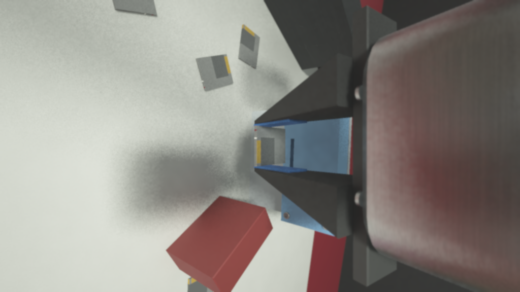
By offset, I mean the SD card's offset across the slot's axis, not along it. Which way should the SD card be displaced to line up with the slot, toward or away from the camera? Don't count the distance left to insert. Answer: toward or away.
away
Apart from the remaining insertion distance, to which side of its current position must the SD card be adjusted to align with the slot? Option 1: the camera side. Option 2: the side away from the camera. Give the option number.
2
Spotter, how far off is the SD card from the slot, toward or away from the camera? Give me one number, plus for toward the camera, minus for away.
+2.6 mm
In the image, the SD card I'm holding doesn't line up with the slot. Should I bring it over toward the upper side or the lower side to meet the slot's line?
lower
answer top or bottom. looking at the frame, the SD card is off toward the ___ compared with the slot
top
